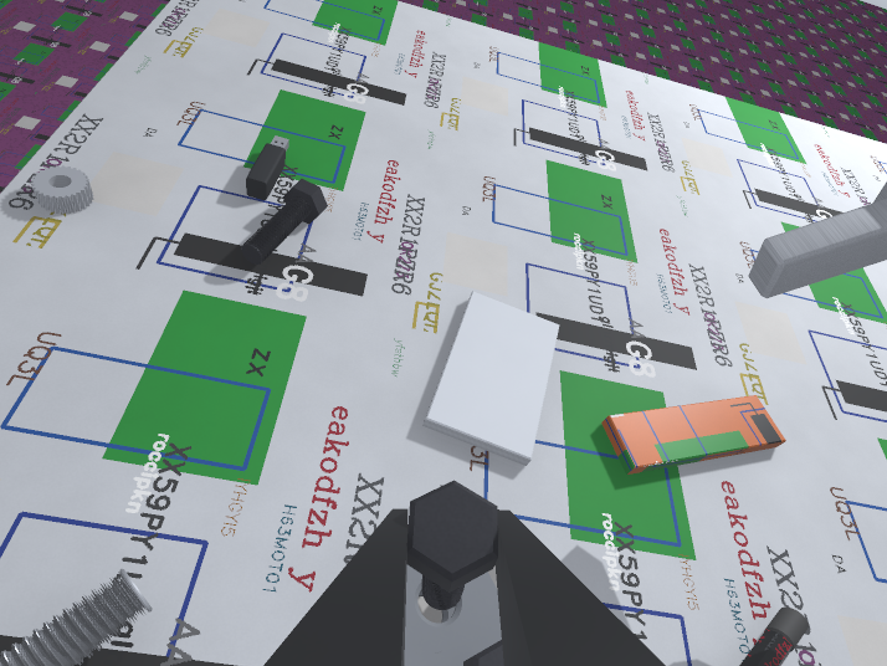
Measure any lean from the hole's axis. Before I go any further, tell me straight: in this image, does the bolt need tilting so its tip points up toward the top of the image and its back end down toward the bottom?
No

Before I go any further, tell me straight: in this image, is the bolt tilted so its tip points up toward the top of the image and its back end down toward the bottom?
Yes

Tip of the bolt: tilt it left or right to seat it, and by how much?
Left by 11°

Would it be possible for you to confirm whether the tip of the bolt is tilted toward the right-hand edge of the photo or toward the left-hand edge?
It is tilted toward the right-hand edge.

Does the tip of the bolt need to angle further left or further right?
Further left

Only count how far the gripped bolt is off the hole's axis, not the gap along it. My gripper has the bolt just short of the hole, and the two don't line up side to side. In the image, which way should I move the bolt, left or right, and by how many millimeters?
Right, 2.3 mm

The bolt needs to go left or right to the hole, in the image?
Right

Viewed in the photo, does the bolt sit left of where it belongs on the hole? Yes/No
Yes
